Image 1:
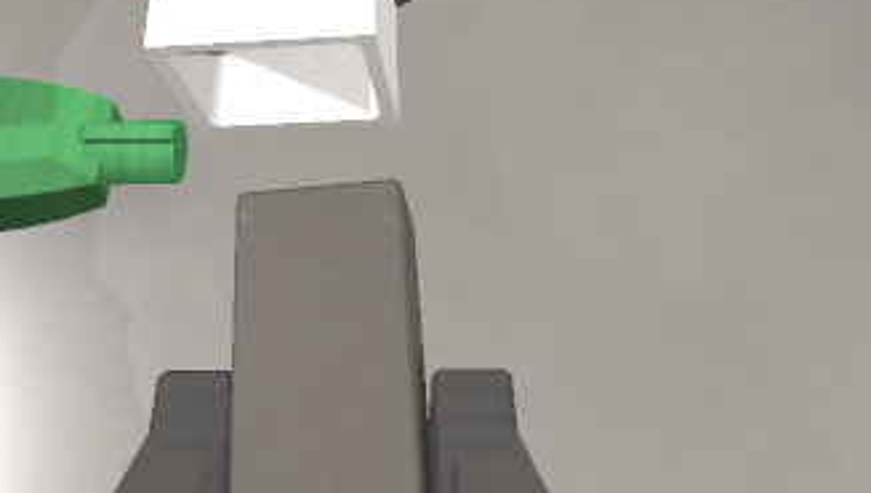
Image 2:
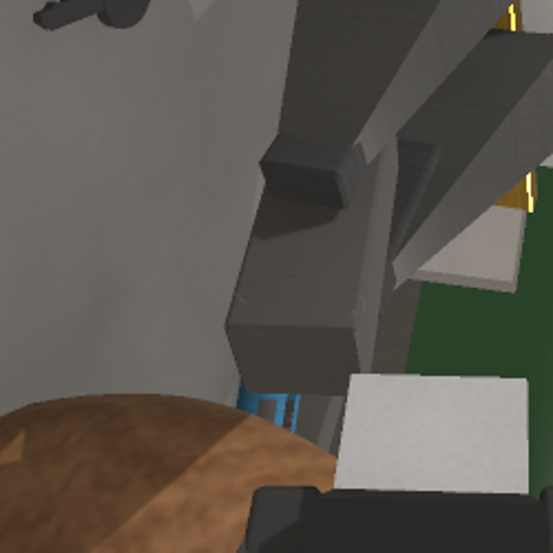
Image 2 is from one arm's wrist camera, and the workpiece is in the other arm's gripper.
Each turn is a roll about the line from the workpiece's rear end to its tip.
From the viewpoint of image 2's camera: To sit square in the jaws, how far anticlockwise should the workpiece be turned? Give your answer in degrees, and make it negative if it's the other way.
6

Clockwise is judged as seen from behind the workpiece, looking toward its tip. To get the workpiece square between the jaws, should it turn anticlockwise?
no

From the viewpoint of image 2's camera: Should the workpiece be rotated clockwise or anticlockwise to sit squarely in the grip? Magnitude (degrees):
6° anticlockwise
